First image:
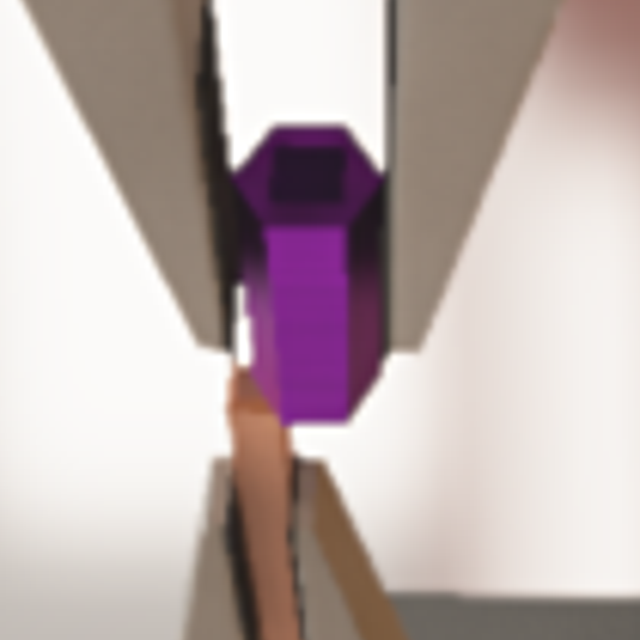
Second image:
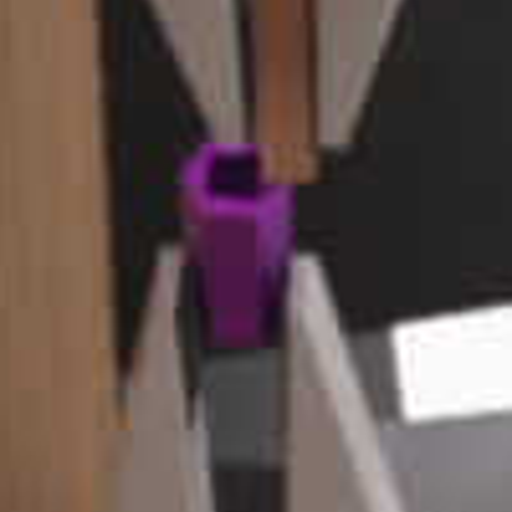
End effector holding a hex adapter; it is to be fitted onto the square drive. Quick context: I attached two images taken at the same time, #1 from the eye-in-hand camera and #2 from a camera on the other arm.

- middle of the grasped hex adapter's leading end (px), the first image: [317, 378]
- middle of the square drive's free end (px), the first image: [254, 382]
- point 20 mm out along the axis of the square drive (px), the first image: [238, 270]
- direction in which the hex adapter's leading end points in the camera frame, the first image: [0.04, 0.54, 0.84]
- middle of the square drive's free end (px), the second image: [288, 164]
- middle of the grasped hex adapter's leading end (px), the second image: [233, 175]
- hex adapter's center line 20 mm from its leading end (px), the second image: [237, 256]
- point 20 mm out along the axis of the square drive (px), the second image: [291, 241]
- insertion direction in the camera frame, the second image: [-0.04, -0.56, -0.83]
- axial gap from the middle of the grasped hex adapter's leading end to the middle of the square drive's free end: 2 mm
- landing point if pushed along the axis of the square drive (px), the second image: [232, 167]
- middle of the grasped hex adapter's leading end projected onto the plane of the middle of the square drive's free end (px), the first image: [318, 388]
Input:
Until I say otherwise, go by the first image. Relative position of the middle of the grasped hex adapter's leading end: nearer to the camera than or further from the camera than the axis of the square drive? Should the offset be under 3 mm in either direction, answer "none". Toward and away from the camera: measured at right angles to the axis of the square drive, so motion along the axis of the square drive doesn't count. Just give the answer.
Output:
none
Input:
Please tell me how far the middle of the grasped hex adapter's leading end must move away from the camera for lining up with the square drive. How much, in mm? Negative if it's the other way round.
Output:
2
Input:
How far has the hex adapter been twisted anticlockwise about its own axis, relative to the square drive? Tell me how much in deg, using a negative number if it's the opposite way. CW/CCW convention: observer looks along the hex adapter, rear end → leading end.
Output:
2
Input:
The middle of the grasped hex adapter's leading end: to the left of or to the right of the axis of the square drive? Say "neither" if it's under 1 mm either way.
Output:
right
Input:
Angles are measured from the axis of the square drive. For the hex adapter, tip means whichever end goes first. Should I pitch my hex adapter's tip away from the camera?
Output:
No.
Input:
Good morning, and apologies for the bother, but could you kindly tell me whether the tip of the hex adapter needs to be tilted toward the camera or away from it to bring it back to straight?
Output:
Toward
